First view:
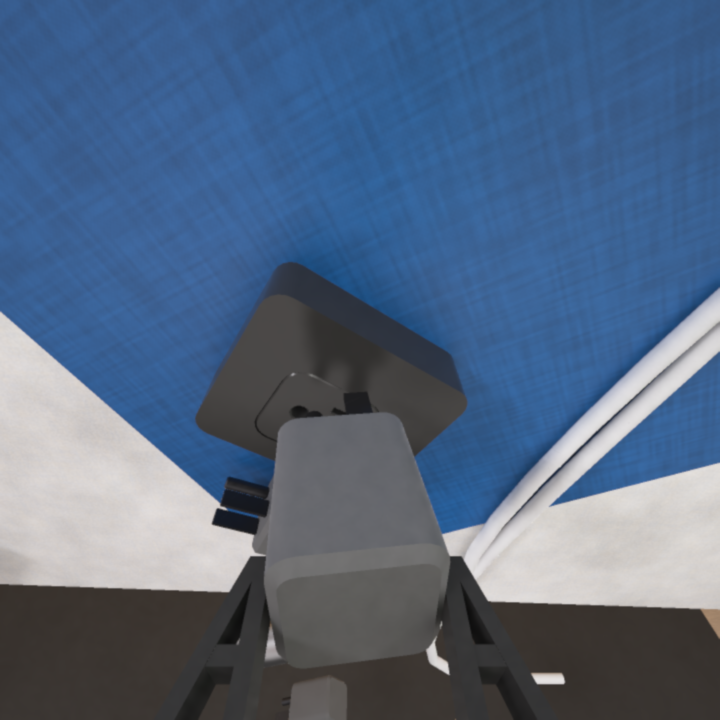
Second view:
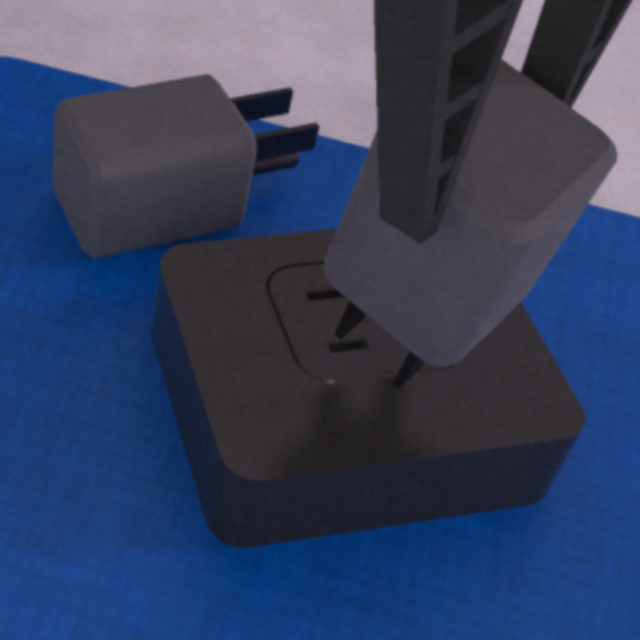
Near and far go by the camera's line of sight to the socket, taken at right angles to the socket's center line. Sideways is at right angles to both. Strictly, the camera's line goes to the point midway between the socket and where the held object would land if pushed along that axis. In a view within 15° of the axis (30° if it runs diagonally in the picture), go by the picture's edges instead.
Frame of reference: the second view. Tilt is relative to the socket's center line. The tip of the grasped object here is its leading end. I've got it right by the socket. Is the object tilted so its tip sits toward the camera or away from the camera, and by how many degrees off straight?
Tip away from the camera, 9°

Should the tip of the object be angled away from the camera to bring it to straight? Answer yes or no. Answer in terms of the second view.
no

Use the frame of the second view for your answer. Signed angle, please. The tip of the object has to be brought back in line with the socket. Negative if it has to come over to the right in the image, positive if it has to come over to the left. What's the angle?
-5°

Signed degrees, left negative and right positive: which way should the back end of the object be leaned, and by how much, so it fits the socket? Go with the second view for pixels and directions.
-5°

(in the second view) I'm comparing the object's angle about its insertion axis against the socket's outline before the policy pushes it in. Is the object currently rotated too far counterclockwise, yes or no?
Yes.

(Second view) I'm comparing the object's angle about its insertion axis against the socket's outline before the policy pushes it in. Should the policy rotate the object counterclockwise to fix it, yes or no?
No.

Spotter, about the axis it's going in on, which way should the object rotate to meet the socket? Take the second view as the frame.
Clockwise

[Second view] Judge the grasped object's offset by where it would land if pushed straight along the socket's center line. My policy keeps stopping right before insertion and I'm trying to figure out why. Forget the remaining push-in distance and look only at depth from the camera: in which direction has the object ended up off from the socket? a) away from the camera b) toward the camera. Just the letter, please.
b

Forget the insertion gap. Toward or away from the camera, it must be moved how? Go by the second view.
Away from the camera

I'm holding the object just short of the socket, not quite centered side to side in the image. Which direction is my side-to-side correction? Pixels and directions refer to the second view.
Leftward.

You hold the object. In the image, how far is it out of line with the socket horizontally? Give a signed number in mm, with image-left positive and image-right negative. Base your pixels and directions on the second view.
-6 mm
